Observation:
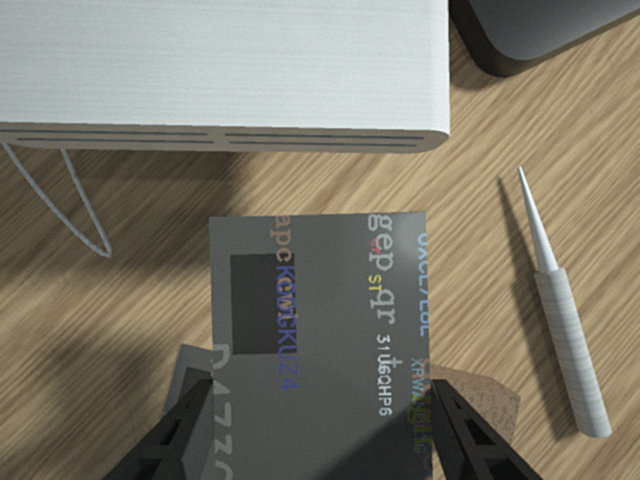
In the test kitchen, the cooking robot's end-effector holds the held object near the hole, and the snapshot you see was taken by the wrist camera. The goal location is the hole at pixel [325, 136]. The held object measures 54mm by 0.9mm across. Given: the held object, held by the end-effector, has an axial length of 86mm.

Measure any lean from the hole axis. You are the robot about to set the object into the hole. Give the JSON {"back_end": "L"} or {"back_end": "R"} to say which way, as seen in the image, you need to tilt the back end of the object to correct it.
{"back_end": "L"}

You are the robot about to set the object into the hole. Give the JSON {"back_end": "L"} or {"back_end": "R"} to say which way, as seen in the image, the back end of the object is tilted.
{"back_end": "R"}

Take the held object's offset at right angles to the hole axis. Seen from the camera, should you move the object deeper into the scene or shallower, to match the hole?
Deeper

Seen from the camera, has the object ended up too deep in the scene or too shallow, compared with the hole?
Too shallow

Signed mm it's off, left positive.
2.3 mm

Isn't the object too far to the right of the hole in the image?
No

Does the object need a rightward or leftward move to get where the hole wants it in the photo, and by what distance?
Rightward, 2.3 mm

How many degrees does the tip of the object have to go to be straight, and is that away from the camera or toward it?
2°, away from the camera

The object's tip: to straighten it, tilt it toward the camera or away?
Away, by 2°.
